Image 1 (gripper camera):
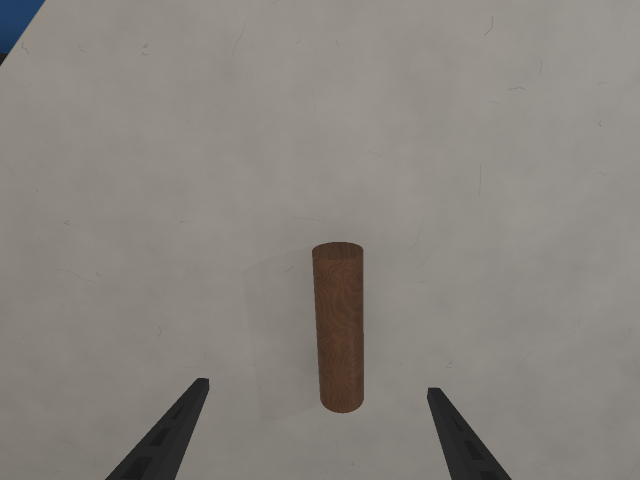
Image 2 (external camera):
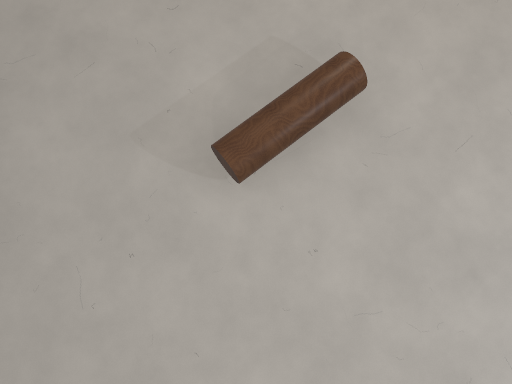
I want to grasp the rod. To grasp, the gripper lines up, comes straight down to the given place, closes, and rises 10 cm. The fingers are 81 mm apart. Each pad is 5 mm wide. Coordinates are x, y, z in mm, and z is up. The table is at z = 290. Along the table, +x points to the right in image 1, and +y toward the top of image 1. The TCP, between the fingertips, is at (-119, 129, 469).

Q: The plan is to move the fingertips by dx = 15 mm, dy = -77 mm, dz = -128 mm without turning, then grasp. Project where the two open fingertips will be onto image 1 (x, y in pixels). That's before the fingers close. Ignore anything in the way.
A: (289, 347) and (392, 351)

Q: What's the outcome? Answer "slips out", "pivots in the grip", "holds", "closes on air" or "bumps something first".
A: closes on air

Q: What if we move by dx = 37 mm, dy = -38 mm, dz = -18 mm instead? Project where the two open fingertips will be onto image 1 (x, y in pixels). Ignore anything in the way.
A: (311, 424) and (490, 432)

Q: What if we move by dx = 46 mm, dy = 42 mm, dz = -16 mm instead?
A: (335, 262) and (553, 270)

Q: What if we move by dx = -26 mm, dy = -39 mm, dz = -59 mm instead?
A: (203, 365) and (345, 371)

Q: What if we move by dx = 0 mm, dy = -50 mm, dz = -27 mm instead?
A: (237, 428) and (402, 435)

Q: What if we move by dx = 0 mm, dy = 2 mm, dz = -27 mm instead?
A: (228, 337) and (411, 344)

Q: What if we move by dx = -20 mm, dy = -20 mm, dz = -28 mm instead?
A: (190, 374) and (363, 381)

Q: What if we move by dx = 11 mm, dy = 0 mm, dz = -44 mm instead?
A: (260, 320) and (425, 326)
